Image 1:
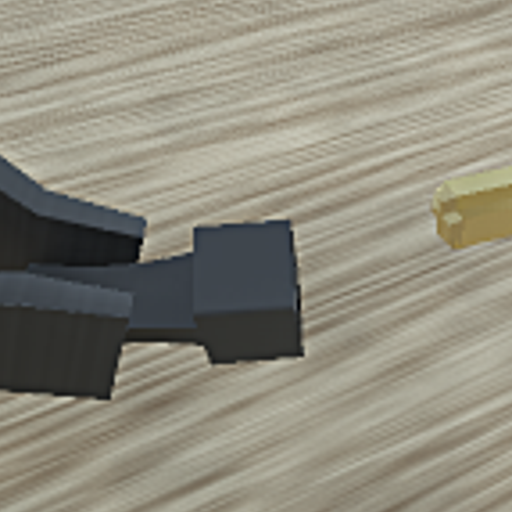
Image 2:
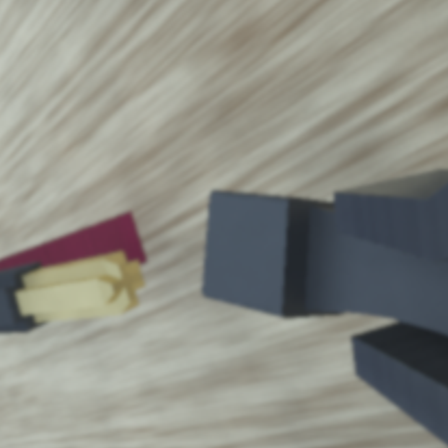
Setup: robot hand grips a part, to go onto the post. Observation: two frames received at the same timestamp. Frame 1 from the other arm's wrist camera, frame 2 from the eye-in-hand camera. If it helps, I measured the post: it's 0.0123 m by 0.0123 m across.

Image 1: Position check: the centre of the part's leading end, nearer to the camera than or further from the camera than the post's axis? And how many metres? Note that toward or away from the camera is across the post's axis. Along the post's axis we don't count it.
Further, 0.0022 m
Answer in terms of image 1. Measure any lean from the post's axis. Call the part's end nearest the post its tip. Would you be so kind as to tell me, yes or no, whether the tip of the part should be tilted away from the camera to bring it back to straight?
Yes
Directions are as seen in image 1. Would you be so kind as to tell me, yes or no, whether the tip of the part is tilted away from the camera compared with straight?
No
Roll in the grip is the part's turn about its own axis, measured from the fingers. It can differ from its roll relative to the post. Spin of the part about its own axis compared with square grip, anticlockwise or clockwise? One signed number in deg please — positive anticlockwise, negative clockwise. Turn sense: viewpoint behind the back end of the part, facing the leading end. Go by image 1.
-17
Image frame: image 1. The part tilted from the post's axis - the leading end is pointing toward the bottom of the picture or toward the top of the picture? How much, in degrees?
Down, 9°
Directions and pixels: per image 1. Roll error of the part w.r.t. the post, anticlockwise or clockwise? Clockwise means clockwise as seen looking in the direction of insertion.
Clockwise
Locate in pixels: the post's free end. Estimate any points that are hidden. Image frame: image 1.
(439, 218)
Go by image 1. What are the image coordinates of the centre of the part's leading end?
(297, 289)
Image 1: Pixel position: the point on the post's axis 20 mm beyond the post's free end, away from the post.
(342, 240)
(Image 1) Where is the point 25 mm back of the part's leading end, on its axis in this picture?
(163, 300)
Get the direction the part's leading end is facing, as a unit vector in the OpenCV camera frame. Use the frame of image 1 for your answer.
[1.00, -0.08, 0.05]
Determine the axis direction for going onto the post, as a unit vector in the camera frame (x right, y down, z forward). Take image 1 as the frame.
[0.93, -0.24, 0.27]
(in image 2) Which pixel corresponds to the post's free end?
(126, 281)
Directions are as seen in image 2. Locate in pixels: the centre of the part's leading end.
(238, 244)
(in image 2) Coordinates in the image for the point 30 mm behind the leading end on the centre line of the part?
(387, 269)
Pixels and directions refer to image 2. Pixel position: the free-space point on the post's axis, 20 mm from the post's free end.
(184, 273)
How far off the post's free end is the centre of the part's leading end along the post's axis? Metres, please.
0.0301 m
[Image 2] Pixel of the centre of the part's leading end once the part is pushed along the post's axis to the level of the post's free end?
(145, 261)
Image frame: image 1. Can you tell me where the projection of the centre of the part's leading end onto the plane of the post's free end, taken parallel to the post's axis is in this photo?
(443, 253)
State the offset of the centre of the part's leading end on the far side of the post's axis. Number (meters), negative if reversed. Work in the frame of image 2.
0.0062
